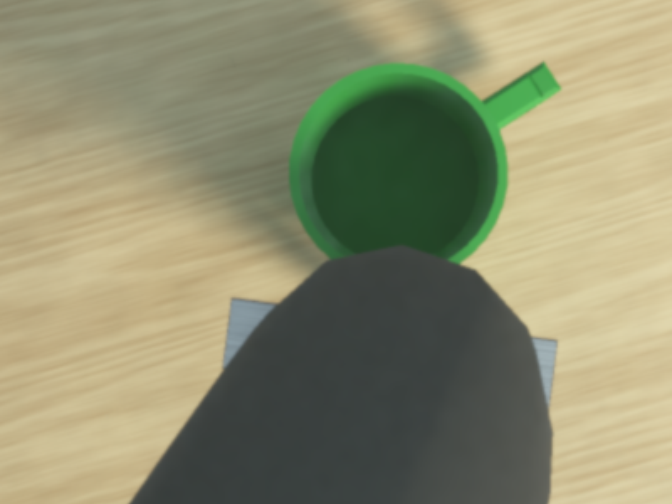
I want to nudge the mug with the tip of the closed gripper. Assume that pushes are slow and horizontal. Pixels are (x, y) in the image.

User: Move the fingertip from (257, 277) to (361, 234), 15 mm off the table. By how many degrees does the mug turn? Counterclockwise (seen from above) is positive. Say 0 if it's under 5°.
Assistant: 18
